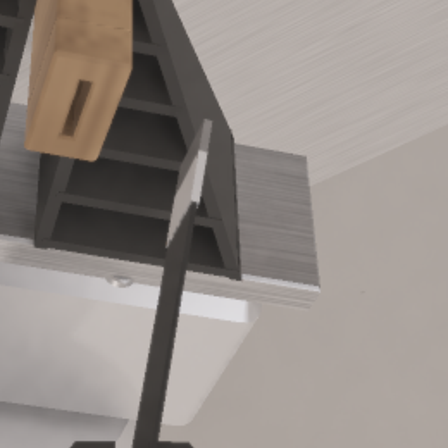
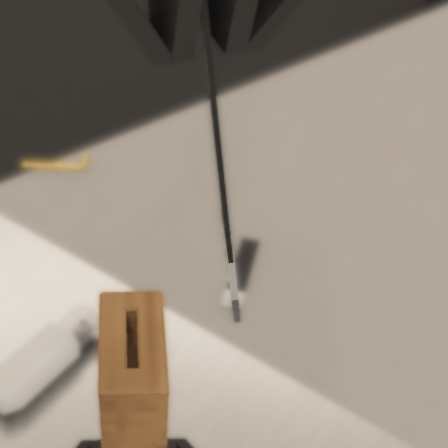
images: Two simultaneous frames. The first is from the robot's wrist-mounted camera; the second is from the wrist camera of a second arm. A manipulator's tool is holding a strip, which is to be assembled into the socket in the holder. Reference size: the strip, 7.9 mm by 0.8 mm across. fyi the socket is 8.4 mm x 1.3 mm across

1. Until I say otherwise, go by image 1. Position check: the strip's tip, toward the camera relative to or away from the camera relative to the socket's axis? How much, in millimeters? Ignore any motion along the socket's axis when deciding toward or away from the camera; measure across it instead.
Away, 0.5 mm
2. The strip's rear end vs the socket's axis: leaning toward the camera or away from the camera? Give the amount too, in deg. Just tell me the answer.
Away, 1°
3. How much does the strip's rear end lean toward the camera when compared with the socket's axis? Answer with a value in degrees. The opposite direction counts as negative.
-1
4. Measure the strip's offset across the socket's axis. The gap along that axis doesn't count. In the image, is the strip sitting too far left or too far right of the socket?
Right
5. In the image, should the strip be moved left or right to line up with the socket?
Left
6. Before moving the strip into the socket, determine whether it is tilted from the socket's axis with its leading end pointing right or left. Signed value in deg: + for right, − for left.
9
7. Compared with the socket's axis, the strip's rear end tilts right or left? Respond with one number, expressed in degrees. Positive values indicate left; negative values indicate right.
9
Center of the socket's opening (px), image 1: (76, 111)
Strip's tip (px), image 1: (196, 144)
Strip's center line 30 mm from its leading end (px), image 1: (148, 420)
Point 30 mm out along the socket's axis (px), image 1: (65, 375)
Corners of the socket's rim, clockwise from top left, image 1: (79, 81), (92, 84), (72, 139), (60, 136)
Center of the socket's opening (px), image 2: (132, 336)
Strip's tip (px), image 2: (233, 294)
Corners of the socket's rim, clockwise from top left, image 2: (125, 309), (136, 308), (138, 366), (127, 367)
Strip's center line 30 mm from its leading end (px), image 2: (210, 73)
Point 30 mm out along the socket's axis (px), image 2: (129, 117)
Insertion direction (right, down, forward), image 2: [0.02, 0.72, 0.69]
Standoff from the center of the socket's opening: 4.0 mm
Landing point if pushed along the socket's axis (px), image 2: (230, 317)
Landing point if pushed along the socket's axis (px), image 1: (194, 114)
